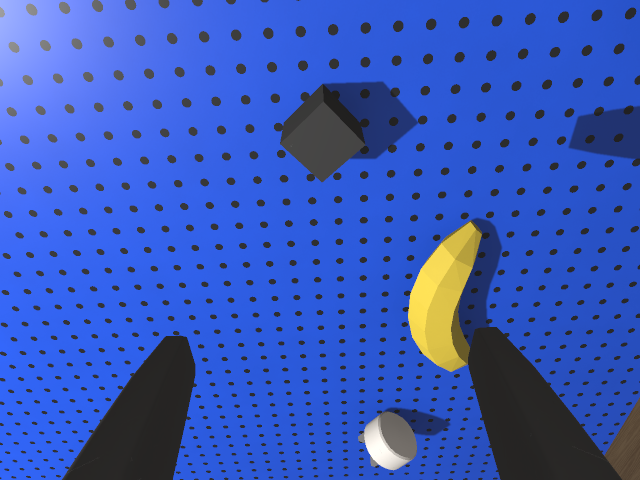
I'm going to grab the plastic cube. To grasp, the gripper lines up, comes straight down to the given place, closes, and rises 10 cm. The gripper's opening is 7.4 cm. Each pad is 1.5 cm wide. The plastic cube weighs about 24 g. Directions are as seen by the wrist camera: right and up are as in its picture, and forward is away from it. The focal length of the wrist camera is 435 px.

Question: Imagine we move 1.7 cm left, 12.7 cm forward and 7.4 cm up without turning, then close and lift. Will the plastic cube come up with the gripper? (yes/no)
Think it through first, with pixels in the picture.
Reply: Open fingertips: (229, 161) and (361, 156)
Their height above the table: 0.8 cm
Way in: clear.
The fingers overlap it by 2.2 cm from their tips.
They meet a corner or a slope.
That's too steep for friction to hold.
Answer: no

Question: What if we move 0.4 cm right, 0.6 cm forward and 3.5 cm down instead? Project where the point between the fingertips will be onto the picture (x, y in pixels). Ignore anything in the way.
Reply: (344, 466)

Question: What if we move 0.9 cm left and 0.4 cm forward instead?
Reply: (297, 344)

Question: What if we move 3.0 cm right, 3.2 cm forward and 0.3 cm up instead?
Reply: (417, 314)

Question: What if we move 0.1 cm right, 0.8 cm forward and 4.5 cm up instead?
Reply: (333, 182)

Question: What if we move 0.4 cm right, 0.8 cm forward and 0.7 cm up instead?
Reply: (345, 317)

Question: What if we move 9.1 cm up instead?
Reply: (330, 3)

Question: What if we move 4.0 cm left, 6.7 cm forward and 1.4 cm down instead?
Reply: (231, 342)
